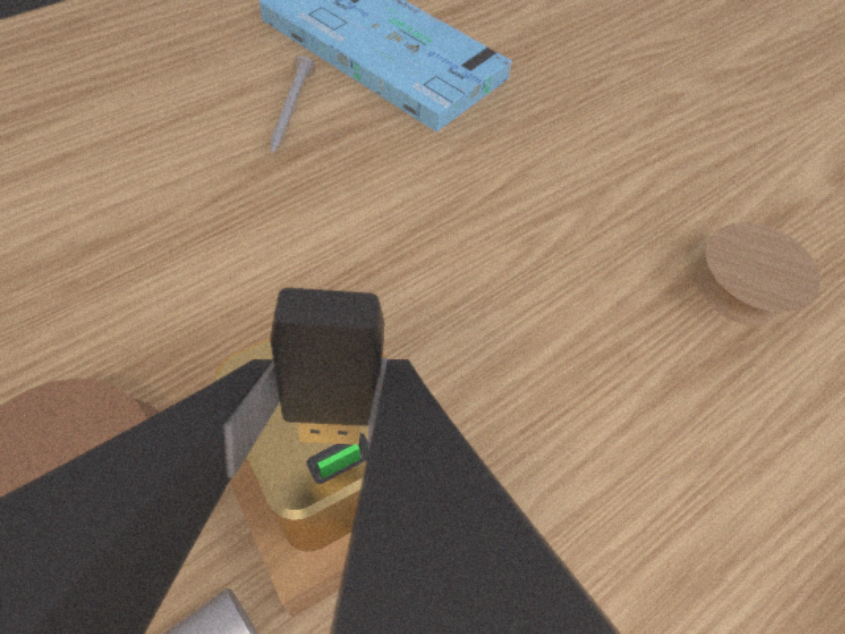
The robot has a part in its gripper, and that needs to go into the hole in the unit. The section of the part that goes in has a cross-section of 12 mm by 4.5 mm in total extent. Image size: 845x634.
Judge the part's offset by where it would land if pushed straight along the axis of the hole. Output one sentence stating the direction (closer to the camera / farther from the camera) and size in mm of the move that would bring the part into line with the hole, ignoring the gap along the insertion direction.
Move it 0.9 mm closer to the camera.
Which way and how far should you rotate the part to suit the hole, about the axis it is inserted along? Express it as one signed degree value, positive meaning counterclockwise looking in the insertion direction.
+30.3°
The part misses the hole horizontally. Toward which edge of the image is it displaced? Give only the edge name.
left
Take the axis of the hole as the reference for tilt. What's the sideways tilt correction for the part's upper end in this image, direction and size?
Left, 3.7°
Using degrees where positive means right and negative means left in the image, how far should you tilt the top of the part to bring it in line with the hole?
-3.7°
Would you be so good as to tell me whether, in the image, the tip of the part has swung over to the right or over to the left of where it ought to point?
It has swung 3.7° over to the left.
